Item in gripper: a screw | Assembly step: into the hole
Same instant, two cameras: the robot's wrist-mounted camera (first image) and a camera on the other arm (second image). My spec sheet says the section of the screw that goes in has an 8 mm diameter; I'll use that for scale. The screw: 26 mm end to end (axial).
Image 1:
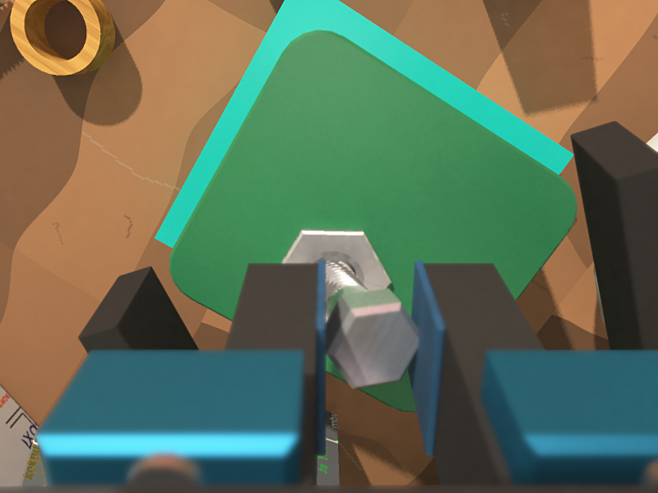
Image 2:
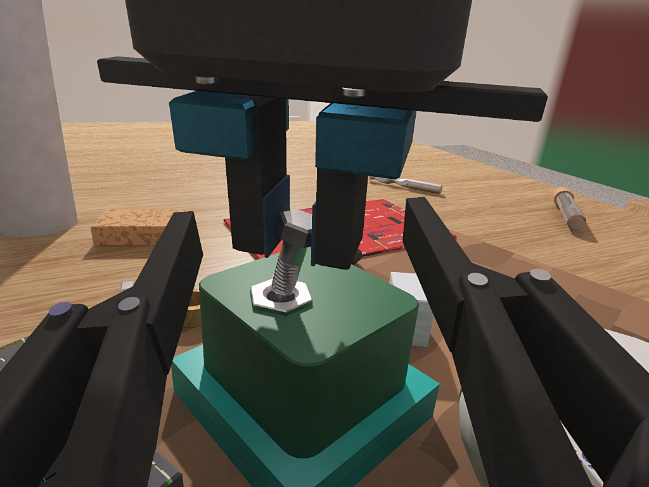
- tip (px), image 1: (331, 279)
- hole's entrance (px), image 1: (331, 282)
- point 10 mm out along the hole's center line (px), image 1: (332, 304)
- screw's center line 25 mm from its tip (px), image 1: (375, 345)
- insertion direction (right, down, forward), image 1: [0.00, -0.30, 0.95]
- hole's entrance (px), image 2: (280, 292)
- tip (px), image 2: (281, 288)
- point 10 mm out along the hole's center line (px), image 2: (281, 265)
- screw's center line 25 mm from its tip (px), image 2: (301, 222)
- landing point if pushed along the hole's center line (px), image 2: (281, 291)
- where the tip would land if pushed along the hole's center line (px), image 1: (331, 277)
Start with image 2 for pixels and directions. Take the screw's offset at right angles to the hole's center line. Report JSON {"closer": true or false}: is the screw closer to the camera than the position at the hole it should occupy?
{"closer": false}
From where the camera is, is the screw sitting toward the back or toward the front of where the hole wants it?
back
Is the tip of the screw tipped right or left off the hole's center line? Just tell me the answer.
left
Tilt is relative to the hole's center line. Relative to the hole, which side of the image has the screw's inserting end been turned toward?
Left
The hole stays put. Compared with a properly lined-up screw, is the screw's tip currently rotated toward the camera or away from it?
The tip is rotated 6° away from the camera.
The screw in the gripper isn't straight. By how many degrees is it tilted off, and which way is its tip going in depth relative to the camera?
6°, tip away from the camera
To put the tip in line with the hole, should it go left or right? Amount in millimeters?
0 mm
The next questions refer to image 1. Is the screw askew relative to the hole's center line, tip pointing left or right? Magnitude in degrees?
left, 14 degrees
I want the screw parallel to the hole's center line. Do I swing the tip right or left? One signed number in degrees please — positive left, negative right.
-14
